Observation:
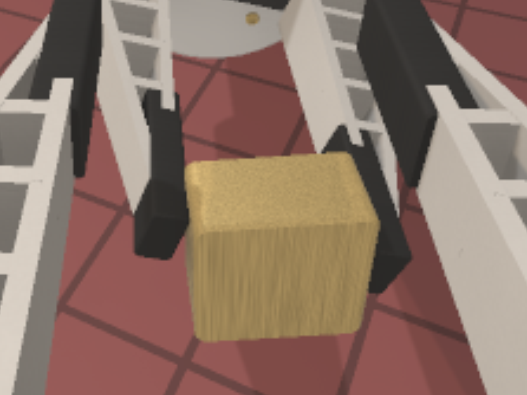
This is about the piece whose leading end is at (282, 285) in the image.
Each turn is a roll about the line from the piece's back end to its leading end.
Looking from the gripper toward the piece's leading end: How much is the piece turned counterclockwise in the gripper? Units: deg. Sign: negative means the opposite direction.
-18

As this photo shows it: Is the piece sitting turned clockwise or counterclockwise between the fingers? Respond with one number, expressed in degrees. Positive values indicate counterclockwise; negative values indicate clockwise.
18
